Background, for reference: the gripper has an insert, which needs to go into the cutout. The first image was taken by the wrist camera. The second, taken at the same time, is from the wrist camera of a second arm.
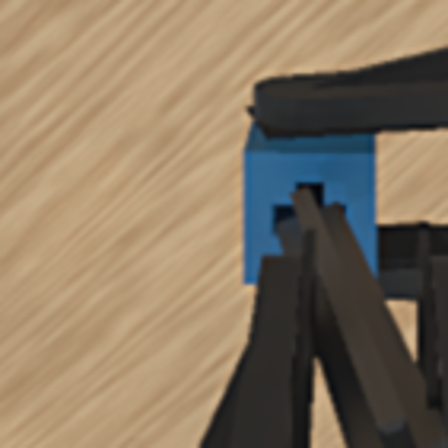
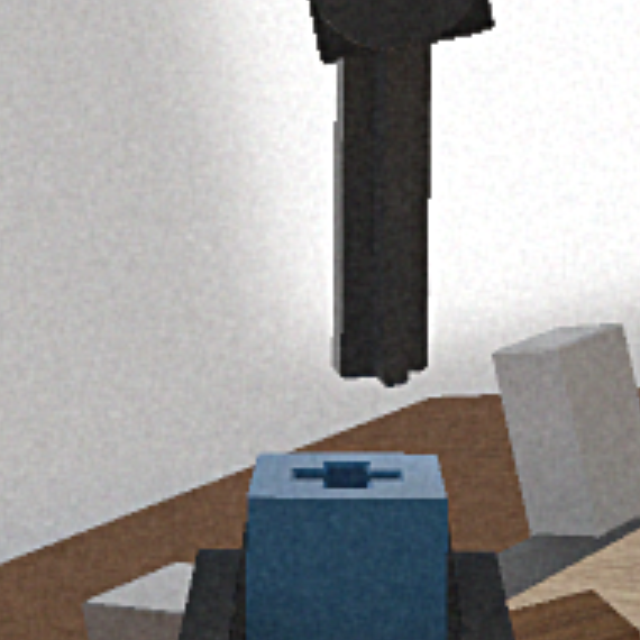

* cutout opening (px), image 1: (309, 219)
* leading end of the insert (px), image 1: (308, 220)
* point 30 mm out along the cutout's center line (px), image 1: (299, 305)
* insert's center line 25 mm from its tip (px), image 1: (337, 291)
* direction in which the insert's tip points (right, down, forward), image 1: [-0.13, -0.06, 0.99]
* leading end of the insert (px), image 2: (379, 373)
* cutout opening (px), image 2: (347, 474)
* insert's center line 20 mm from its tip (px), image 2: (382, 164)
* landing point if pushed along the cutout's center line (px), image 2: (379, 475)
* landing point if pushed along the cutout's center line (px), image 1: (311, 197)

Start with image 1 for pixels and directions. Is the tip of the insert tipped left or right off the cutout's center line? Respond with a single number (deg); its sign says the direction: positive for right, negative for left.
-9

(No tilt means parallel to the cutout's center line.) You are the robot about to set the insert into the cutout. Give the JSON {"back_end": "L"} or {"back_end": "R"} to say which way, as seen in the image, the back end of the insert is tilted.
{"back_end": "R"}

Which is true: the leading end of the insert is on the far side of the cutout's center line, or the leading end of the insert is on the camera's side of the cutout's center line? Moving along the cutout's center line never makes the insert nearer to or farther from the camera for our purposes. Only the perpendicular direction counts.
camera's side

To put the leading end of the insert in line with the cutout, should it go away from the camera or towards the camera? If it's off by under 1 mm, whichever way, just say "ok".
away

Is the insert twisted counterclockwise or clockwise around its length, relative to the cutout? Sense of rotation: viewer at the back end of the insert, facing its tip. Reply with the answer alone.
counterclockwise

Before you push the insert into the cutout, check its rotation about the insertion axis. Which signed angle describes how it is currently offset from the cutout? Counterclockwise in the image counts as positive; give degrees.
+18°

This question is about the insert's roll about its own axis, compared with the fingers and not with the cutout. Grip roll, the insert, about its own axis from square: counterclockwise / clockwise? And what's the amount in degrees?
18° counterclockwise

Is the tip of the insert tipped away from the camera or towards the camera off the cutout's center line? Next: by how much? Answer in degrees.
1° away

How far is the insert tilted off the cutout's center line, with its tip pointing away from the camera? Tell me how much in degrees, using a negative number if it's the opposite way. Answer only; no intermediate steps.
1
